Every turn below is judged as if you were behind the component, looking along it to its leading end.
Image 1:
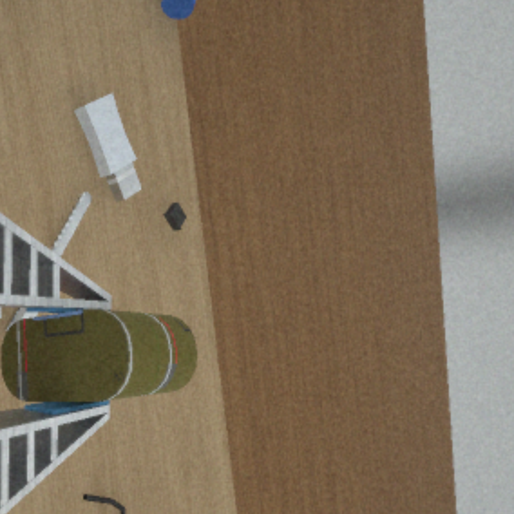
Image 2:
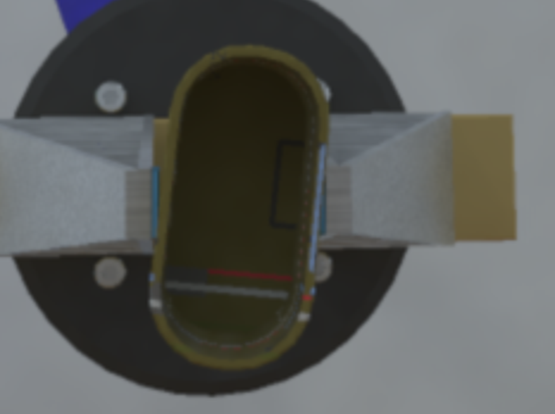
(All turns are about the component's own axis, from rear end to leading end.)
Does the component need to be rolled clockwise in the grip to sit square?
yes
